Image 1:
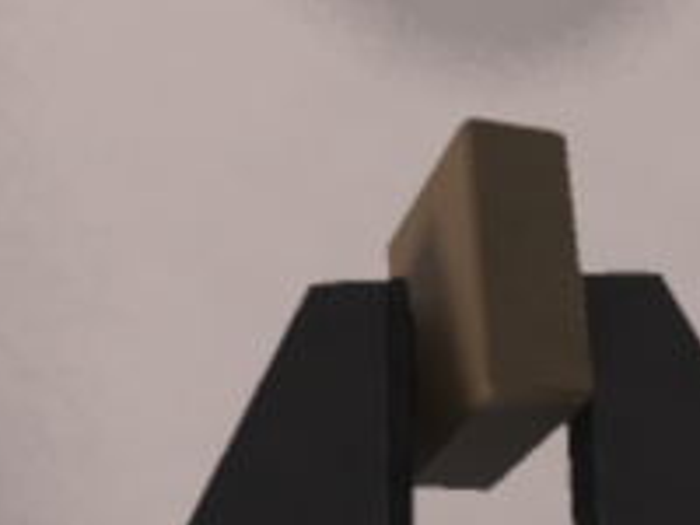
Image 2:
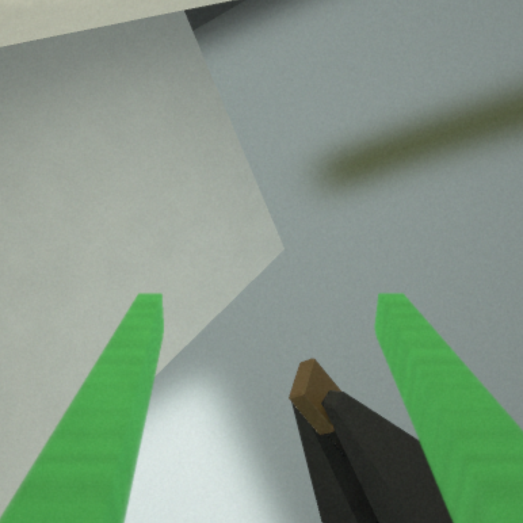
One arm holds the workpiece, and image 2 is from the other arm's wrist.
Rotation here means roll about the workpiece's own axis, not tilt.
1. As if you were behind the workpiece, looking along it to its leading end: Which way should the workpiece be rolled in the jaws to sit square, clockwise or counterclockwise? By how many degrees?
Counterclockwise, 21.5 degrees
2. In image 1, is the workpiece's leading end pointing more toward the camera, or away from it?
Away
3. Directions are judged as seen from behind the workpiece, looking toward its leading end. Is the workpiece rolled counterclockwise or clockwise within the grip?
Clockwise
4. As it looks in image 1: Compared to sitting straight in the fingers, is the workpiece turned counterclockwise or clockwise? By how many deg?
Clockwise, 21.5 degrees
